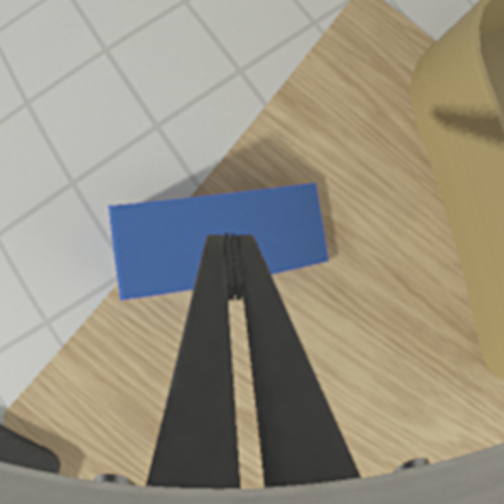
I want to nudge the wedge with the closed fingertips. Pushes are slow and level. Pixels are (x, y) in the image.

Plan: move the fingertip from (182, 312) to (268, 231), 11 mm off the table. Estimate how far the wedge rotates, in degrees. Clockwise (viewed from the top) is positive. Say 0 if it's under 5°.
-25
